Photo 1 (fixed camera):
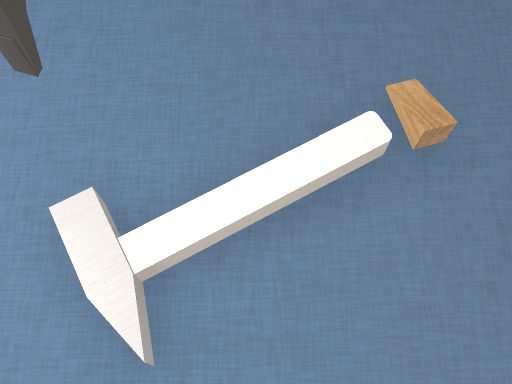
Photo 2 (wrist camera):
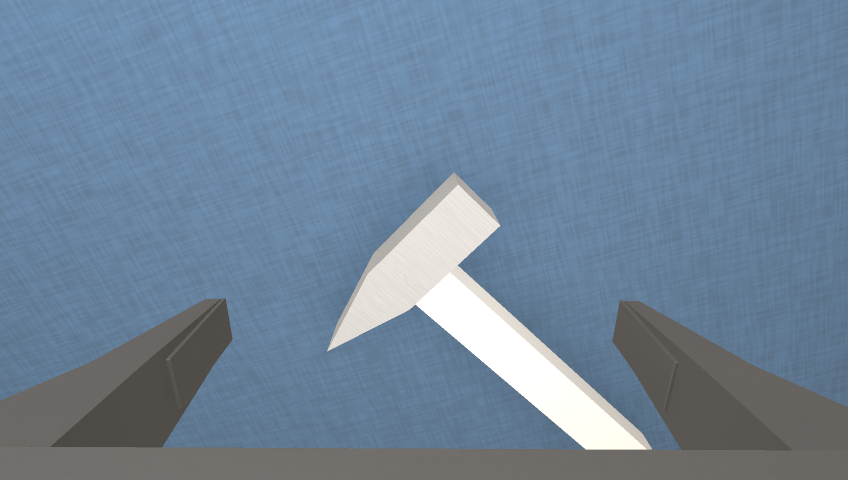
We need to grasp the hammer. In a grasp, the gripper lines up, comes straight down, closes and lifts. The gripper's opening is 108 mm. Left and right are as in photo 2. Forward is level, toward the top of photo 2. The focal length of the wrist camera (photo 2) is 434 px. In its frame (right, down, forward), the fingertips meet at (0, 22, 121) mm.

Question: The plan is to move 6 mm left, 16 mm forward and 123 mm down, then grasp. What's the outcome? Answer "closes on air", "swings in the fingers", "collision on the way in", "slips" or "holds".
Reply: slips
